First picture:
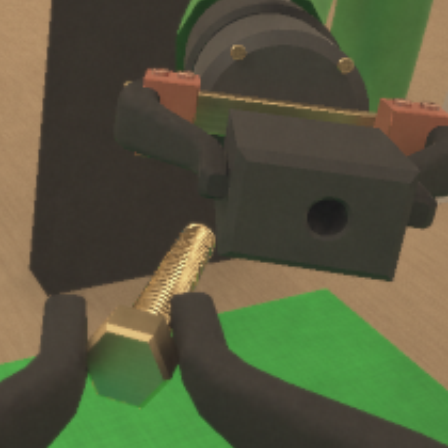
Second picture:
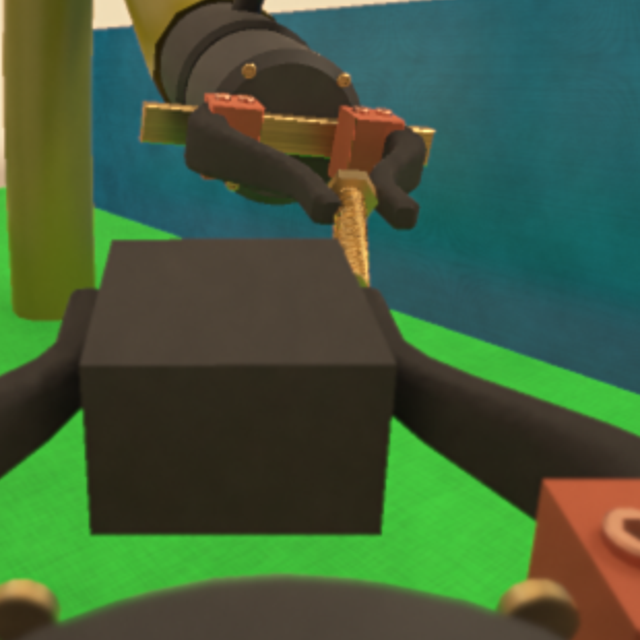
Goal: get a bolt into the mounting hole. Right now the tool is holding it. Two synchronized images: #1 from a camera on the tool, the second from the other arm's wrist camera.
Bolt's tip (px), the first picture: (198, 240)
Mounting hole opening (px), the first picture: (328, 219)
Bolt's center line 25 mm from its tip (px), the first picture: (172, 285)
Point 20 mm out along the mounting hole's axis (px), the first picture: (344, 253)
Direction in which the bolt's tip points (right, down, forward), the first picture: [0.35, -0.25, 0.90]
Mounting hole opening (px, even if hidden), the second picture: (211, 299)
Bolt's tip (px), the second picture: (349, 287)
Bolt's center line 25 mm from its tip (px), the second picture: (350, 238)
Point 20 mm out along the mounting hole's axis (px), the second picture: (208, 254)
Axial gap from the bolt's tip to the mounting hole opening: 13.4 mm
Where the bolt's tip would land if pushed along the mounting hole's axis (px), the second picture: (364, 320)
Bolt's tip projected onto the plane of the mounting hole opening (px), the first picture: (198, 219)

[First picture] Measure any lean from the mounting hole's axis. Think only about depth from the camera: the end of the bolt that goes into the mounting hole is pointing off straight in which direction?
Away from the camera

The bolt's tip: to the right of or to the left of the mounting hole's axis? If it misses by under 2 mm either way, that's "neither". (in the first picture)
Left

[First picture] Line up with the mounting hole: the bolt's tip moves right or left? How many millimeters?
28.2 mm right

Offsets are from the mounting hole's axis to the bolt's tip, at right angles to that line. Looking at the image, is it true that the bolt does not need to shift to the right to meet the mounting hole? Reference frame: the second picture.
Yes
